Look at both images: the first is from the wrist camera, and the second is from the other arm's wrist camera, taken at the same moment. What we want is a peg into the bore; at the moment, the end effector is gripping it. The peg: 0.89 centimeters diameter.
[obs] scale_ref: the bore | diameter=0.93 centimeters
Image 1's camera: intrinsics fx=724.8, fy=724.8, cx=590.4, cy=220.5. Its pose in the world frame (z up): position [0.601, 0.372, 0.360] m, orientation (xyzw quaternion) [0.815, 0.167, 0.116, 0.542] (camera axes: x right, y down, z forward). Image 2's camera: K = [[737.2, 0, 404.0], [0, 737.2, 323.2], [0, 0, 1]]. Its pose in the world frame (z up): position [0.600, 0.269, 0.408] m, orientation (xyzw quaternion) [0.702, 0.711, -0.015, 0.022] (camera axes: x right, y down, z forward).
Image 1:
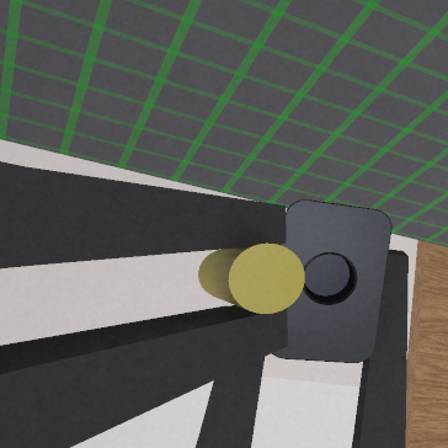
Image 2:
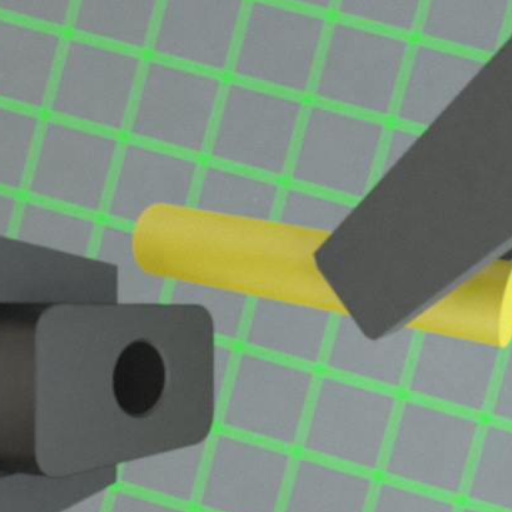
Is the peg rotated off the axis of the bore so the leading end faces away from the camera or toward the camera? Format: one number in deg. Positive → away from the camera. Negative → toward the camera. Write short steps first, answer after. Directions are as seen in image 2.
If it were straight, the peg would be seen about 48° from end-on
It's seen about 51° from end-on
Its rear end leans 51 - 48 = 3° away from the camera, so its leading end points toward the camera
Answer: -3
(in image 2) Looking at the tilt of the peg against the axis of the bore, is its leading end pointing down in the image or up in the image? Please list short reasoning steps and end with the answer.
Leading end at (157, 239)
30 mm back along its center line: (377, 280)
If it were straight, that would be at (374, 230)
The difference has a component of 47.9 px down in the image
At about 9.13 px/mm, that's 47.9 / 9.13 = 5.2 mm
Its rear end leans asin(5.2 / 30) = 10° that way, so its leading end points up in the image
Answer: up
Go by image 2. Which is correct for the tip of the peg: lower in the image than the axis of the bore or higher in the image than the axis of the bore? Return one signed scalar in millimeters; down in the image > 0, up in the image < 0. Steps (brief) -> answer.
Leading end at (157, 239), bore at (142, 378)
Gap along the axis ≈ 3.1 mm
Pushed straight in, it lands at (138, 239)
Its miss has a component of 138.3 px up in the image
Scale that way ≈ 7.88 px/mm
Offset = 138.3 / 7.88 = 17.6 mm
Answer: -17.6
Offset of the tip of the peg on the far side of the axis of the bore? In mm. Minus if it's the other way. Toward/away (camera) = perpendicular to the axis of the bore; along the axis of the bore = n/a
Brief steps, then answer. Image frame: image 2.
Leading end at (157, 239), bore at (142, 378)
Gap along the axis ≈ 3.1 mm
Pushed straight in, it lands at (138, 239)
Its miss has a component of 5.2 px toward the camera
Scale that way ≈ 5.74 px/mm
Offset = 5.2 / 5.74 = 0.9 mm
Answer: -0.9
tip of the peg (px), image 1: (226, 273)
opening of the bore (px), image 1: (329, 278)
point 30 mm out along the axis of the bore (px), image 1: (337, 291)
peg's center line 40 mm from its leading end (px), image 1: (261, 277)
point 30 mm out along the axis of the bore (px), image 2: (351, 390)
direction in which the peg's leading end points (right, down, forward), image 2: [-0.92, -0.19, 0.33]
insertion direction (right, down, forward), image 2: [-0.92, -0.02, 0.40]
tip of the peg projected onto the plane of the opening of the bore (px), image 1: (227, 272)
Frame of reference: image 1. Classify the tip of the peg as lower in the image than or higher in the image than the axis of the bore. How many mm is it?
higher, 1.5 mm
